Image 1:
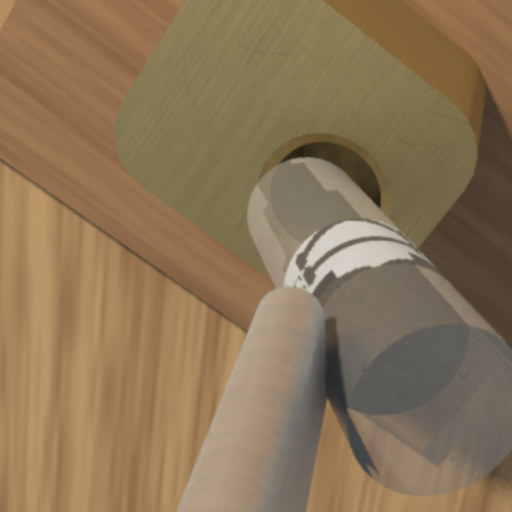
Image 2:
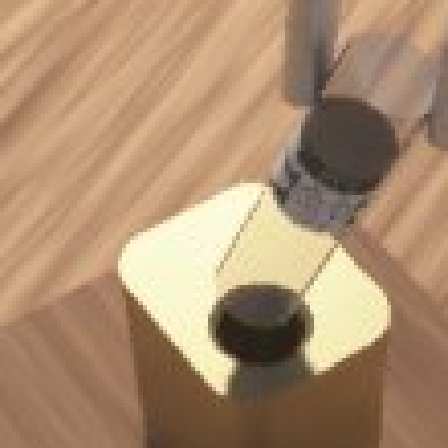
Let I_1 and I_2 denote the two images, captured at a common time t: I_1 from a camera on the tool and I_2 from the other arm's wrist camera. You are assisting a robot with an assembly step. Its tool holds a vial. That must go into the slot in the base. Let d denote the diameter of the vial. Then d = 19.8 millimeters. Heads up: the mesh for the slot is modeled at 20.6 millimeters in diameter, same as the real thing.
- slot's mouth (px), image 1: [323, 200]
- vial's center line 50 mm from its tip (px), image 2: [337, 159]

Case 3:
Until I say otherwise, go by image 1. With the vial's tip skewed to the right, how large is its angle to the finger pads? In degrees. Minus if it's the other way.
-17
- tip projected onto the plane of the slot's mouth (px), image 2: [255, 320]
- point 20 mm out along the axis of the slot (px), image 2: [258, 266]
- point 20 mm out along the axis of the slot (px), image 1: [302, 234]
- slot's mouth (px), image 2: [260, 323]
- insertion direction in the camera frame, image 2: [-0.01, 0.58, 0.82]

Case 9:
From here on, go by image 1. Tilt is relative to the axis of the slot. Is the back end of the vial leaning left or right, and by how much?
Right, 22°

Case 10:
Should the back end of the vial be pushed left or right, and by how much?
Left, 22°
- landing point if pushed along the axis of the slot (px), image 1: [315, 196]
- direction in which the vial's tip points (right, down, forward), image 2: [-0.37, 0.45, 0.81]
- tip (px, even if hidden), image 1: [304, 213]
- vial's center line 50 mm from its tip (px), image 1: [376, 319]
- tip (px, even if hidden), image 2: [254, 291]

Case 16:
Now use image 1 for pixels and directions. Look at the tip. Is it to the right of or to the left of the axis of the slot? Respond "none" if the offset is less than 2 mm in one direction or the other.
none

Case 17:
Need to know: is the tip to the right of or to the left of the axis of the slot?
left

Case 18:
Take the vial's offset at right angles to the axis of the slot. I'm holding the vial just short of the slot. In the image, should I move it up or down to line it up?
down

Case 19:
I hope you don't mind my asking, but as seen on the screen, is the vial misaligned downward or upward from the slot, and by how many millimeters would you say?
Upward, 0.6 mm
